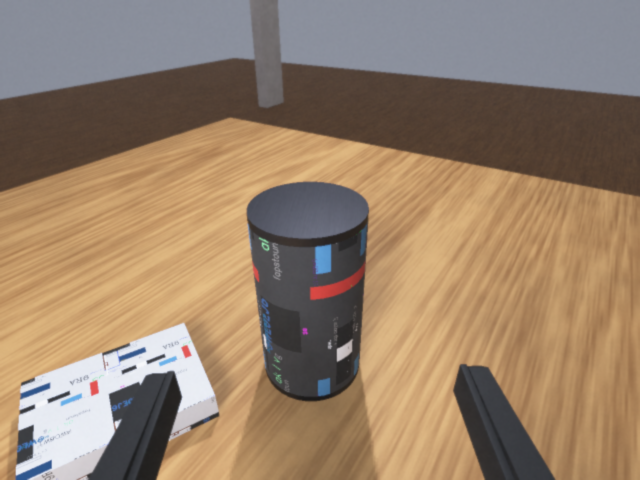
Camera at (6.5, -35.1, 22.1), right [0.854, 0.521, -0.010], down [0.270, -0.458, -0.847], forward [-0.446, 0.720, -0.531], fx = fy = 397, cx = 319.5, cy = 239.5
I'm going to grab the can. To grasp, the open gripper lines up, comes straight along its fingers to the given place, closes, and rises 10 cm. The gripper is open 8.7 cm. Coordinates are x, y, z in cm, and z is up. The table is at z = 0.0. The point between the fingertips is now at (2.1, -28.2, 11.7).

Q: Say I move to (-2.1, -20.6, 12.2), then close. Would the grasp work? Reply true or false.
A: false

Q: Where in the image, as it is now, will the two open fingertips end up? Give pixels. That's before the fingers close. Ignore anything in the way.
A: (236, 229) and (413, 226)
